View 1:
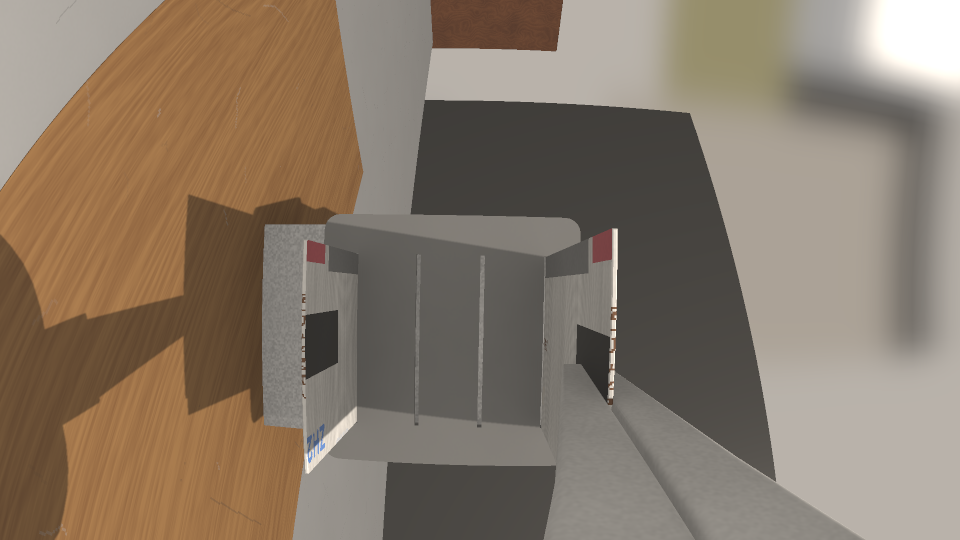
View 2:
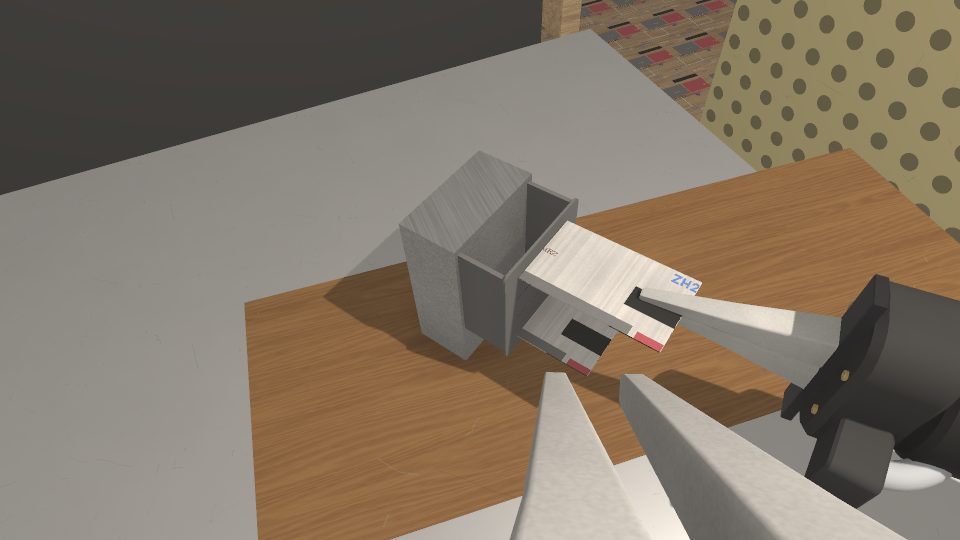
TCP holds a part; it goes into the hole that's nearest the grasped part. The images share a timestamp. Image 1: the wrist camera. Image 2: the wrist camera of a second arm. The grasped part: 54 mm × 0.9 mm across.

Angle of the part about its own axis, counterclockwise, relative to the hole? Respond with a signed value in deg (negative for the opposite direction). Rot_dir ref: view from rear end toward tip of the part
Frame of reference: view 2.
0.0

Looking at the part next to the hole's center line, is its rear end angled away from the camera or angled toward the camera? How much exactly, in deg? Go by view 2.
away, 0.1 deg

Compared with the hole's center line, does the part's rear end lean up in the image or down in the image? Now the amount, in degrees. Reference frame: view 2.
up, 0.1 deg

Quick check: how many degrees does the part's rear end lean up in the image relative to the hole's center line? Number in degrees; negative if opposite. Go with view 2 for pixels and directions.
0.1
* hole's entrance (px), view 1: (544, 343)
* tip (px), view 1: (545, 343)
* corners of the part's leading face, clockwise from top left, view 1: (545, 261), (548, 261), (543, 423), (540, 423)
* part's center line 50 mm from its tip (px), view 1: (572, 367)
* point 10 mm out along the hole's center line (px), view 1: (548, 347)
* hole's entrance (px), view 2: (543, 248)
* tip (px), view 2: (543, 248)
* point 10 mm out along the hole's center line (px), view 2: (557, 255)
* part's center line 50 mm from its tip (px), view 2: (620, 286)
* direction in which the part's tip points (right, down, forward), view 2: [-0.81, -0.43, 0.40]
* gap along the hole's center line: 0.2 mm
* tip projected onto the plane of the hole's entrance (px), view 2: (543, 248)
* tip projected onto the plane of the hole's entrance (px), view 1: (545, 343)

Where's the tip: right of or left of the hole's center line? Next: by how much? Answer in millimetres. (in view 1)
0.0 mm

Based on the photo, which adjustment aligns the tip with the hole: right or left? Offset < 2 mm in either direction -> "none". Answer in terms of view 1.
none
